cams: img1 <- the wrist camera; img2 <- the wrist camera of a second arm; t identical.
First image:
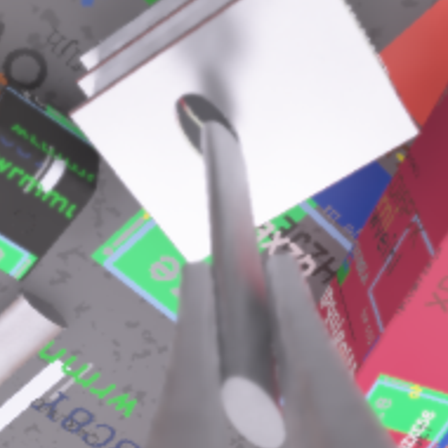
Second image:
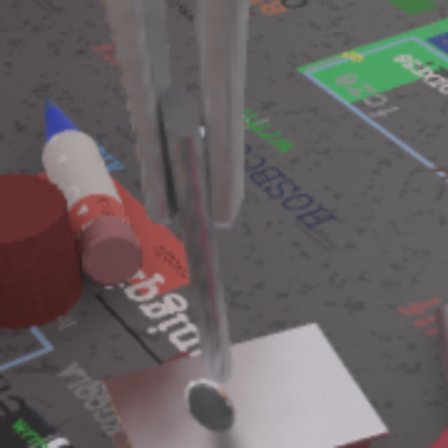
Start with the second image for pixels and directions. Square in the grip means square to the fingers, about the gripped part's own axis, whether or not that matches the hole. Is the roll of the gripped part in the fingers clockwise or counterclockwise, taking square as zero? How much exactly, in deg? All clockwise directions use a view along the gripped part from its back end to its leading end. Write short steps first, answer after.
Across its leading end, its midline runs from (202, 360) to (231, 355)
Square in the fingers, that would run from (202, 356) to (231, 358)
So it's rolled about 21° counterclockwise
=> counterclockwise, 21 degrees

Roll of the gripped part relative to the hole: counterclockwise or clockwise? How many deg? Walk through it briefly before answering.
Across its leading end, its midline runs from (202, 360) to (231, 355)
Matched to the hole, that would run from (203, 362) to (230, 353)
So it's rolled about 9° clockwise
=> clockwise, 9 degrees

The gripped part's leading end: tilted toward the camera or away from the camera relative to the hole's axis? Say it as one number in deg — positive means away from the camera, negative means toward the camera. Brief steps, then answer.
Leading end at (216, 357)
50 mm back along its center line: (187, 158)
If it were straight, that would be at (192, 139)
The difference has a component of 16.4 px toward the camera
At about 2.92 px/mm, that's 16.4 / 2.92 = 5.6 mm
Its back end leans asin(5.6 / 50) = 6° that way, so its leading end points away from the camera
=> +6

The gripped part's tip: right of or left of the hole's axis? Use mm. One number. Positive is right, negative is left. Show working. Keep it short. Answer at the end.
Leading end at (216, 357), hole at (209, 405)
Gap along the axis ≈ 12.1 mm
Pushed straight in, it lands at (221, 402)
Its miss has a component of 12.1 px right
Scale that way ≈ 4.65 px/mm
Offset = 12.1 / 4.65 = 2.6 mm
=> +2.6

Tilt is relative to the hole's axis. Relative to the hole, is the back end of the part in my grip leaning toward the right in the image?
No

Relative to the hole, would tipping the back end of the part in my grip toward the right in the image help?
Yes

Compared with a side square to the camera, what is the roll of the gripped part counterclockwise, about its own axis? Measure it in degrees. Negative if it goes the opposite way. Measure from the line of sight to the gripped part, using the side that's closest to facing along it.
+5
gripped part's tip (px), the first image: (224, 155)
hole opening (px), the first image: (208, 133)
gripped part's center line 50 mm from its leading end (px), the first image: (247, 359)
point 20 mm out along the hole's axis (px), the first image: (213, 184)
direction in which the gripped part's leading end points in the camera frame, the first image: [0.01, -0.67, 0.74]
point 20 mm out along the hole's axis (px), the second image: (200, 330)
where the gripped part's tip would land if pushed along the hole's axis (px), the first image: (221, 126)
